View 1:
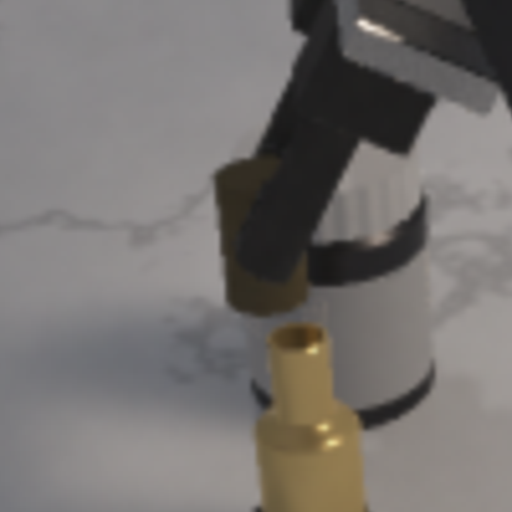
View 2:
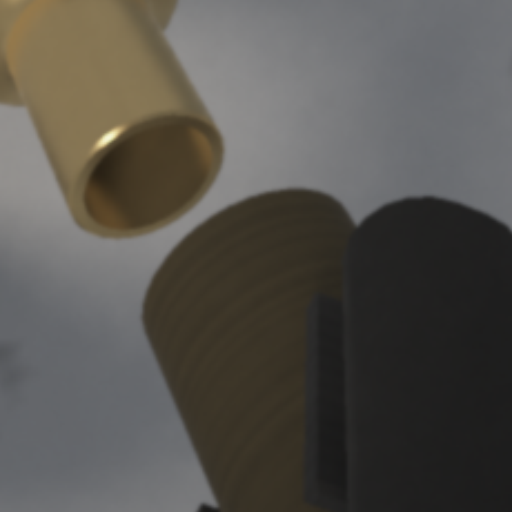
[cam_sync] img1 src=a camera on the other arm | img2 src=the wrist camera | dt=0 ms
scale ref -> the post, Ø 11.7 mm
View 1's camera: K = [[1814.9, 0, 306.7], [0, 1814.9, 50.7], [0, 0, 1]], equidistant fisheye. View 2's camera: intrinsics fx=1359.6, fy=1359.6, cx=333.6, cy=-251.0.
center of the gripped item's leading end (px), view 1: [268, 297]
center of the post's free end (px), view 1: [297, 336]
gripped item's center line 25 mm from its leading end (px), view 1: [256, 175]
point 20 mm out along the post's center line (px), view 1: [288, 241]
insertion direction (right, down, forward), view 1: [0.08, 0.94, 0.34]
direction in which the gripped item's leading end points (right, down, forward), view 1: [0.08, 0.94, 0.33]
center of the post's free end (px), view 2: [149, 178]
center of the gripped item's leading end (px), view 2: [249, 272]
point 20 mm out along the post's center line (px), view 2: [266, 413]
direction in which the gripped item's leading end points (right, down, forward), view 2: [-0.44, -0.47, 0.76]
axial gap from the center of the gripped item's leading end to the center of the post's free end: 0.0084 m
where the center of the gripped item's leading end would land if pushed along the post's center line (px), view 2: [202, 186]
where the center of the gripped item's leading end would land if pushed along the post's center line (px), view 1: [272, 336]

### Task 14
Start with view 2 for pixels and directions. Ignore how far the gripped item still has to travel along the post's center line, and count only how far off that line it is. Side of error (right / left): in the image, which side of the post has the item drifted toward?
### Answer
Right

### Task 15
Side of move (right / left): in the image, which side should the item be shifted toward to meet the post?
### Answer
Left

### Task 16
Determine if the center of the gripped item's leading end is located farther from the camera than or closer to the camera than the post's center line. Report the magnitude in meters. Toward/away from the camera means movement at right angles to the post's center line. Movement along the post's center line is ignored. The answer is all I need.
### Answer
farther, 0.0038 m

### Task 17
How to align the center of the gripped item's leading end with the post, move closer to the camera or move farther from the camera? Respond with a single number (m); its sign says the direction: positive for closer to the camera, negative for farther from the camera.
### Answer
0.0038

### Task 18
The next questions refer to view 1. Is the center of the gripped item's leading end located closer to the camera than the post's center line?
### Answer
no

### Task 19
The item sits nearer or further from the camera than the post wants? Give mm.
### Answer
Further, 0.9 mm.
